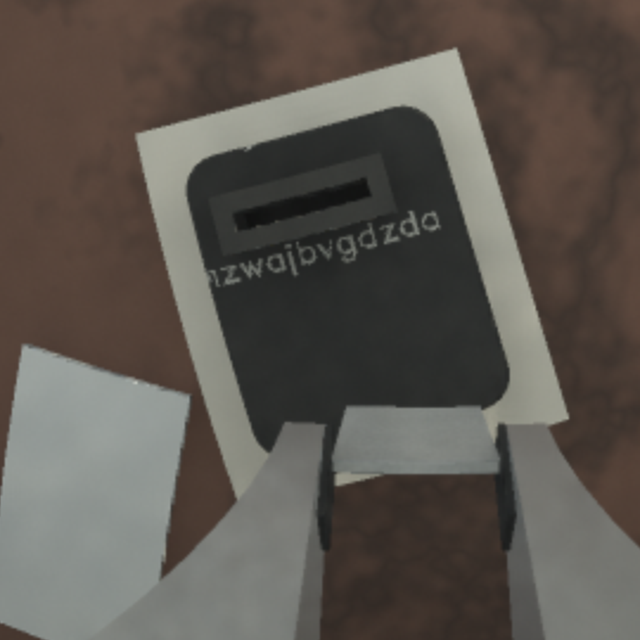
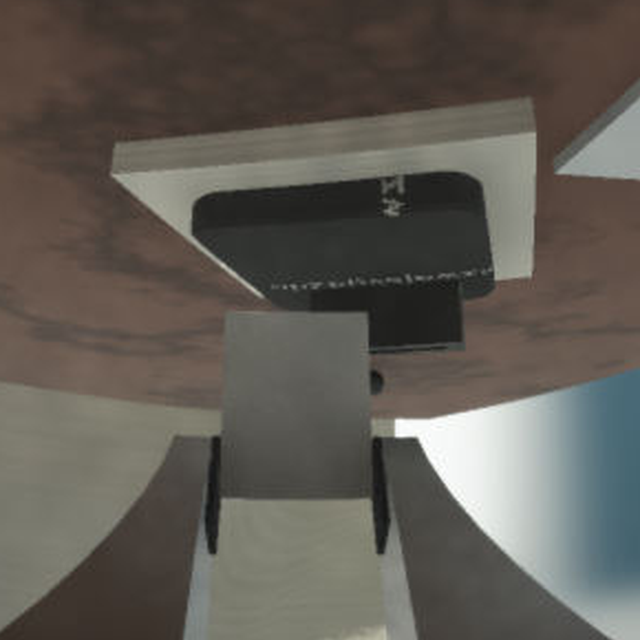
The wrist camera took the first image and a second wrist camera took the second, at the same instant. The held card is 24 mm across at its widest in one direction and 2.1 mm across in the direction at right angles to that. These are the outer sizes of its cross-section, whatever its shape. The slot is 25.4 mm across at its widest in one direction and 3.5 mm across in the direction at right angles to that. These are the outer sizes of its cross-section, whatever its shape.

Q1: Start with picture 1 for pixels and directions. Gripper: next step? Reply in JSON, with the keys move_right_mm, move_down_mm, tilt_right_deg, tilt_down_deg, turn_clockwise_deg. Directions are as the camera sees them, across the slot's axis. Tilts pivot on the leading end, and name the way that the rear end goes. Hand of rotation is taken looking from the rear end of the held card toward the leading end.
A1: {"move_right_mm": -20.3, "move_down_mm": -38.1, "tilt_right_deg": 1, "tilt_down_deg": -2, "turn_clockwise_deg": -17}
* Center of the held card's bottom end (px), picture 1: (413, 412)
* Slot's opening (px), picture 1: (301, 205)
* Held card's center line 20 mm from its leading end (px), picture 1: (414, 444)
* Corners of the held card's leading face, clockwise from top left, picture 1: (346, 405), (480, 406), (480, 417), (346, 416)
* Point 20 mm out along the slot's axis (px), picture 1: (287, 201)
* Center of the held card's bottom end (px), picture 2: (296, 313)
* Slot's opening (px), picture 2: (388, 351)
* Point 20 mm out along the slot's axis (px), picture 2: (389, 440)
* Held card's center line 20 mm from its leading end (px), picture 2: (296, 428)
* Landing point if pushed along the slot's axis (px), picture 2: (296, 311)
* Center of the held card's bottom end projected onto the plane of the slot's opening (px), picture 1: (413, 411)
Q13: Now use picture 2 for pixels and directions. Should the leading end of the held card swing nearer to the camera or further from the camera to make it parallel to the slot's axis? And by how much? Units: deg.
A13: Nearer, 1.8°
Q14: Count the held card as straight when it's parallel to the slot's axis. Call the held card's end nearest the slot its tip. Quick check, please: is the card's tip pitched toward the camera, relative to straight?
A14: No
